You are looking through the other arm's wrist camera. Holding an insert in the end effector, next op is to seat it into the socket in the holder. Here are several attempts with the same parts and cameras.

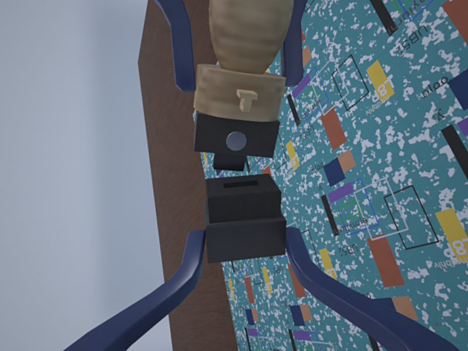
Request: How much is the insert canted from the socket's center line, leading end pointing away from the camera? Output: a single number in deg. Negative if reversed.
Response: 3
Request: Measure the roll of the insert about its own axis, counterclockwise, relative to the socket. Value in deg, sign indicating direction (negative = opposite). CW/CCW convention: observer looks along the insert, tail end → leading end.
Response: 0
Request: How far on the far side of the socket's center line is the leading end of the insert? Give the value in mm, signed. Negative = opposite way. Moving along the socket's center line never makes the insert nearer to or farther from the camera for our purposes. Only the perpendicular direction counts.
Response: 3
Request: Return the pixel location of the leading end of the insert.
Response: (228, 169)
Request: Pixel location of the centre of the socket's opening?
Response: (241, 184)
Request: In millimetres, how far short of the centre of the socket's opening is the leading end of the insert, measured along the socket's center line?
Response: 4 mm

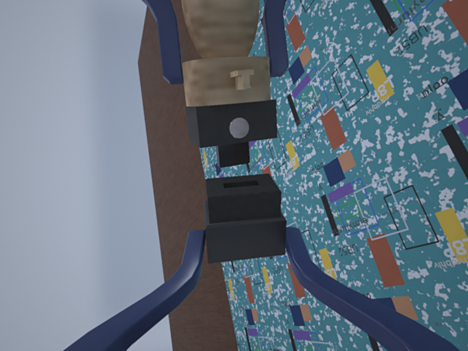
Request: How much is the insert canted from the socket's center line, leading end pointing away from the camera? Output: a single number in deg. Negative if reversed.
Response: -6
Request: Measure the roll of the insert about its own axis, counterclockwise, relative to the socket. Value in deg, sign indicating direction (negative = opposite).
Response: 12
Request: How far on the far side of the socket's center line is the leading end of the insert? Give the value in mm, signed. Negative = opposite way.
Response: 0
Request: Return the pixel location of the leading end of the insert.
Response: (233, 164)
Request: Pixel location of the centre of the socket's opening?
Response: (241, 184)
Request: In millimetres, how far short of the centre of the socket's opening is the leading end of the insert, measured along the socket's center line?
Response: 7 mm

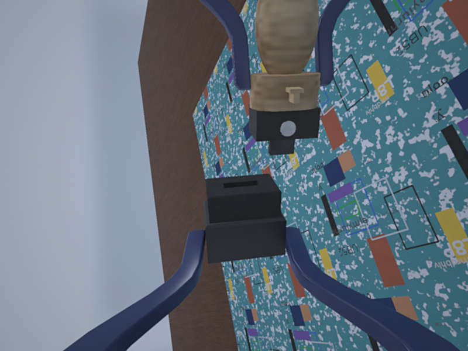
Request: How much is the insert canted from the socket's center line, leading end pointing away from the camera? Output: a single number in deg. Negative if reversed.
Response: 1
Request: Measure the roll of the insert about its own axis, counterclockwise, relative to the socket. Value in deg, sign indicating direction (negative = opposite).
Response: 0
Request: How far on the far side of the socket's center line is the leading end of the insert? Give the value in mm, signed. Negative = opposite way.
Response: 28
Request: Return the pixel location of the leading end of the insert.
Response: (281, 153)
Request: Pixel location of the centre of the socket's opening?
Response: (241, 184)
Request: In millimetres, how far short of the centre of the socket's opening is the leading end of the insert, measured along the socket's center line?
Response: 1 mm

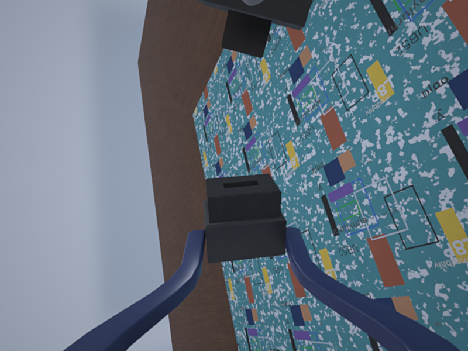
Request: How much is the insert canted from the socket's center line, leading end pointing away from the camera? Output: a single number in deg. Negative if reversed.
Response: 3
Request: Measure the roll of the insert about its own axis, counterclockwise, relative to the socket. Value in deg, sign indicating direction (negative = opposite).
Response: -15
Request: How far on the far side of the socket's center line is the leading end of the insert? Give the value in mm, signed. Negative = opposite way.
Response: -12
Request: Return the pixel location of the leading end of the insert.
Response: (242, 52)
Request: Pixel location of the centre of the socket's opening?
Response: (241, 184)
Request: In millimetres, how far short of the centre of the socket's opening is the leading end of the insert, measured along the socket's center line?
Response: 40 mm
